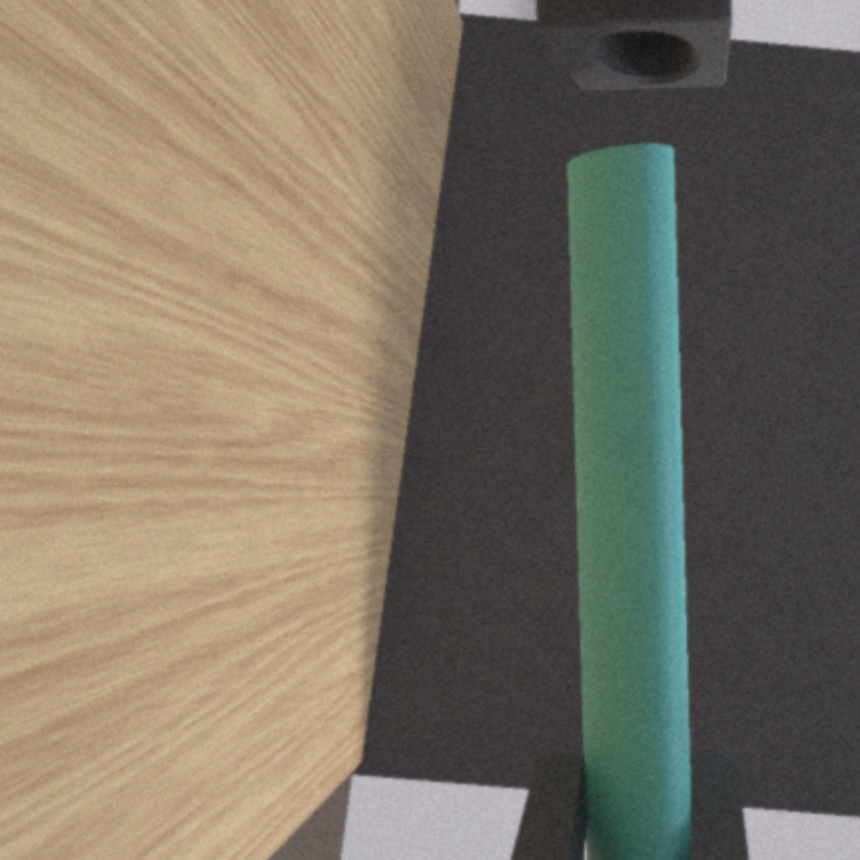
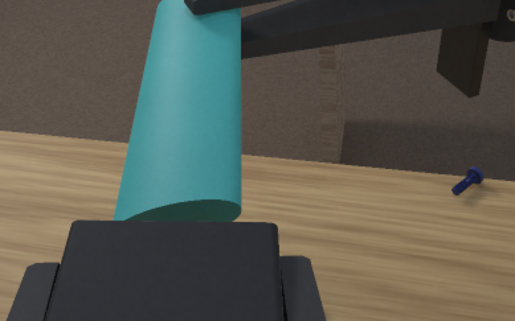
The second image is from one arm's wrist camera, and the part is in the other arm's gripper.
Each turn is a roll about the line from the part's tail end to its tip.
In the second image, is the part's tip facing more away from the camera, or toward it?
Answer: Toward
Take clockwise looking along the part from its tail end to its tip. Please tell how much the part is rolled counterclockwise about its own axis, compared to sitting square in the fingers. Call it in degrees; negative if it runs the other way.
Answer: -19
